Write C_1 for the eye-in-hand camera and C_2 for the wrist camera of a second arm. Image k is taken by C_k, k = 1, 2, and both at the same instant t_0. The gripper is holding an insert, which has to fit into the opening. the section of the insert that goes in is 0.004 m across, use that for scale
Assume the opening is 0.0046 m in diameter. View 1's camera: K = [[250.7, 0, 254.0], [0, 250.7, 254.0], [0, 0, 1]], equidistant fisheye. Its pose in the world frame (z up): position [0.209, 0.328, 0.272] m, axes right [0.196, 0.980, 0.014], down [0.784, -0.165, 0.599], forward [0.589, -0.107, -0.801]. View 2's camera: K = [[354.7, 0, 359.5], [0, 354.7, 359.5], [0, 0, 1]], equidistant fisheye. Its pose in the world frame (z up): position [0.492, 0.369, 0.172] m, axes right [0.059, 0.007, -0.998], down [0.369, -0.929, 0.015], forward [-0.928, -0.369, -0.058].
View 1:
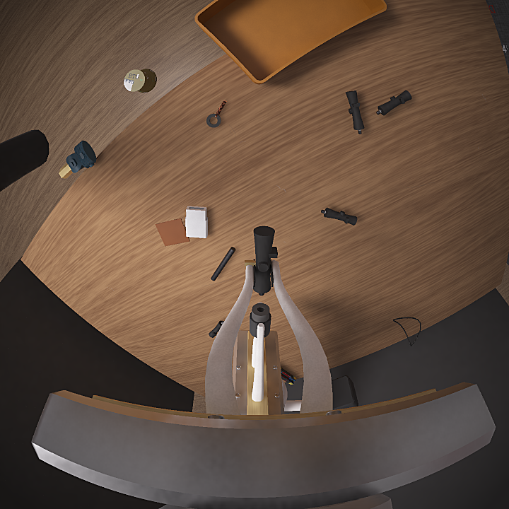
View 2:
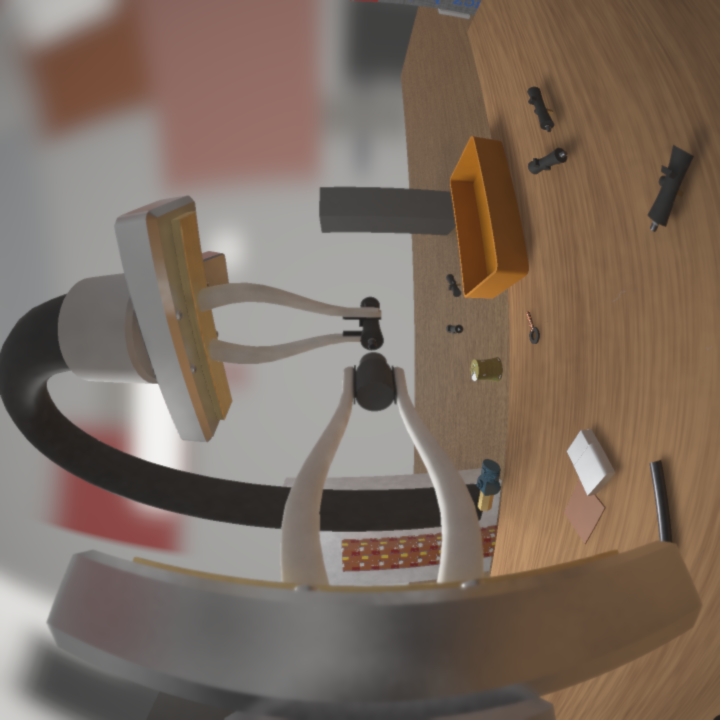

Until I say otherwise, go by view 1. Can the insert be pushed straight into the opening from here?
Yes. It's lined up and straight, so guide it straight in.
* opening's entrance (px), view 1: (260, 309)
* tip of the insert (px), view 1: (261, 294)
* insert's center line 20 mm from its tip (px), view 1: (262, 270)
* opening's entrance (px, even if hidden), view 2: (373, 363)
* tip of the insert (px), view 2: (372, 347)
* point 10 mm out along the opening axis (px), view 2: (372, 351)
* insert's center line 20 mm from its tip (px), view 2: (371, 327)
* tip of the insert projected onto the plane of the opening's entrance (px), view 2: (373, 363)
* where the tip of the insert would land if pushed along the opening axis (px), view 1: (260, 309)
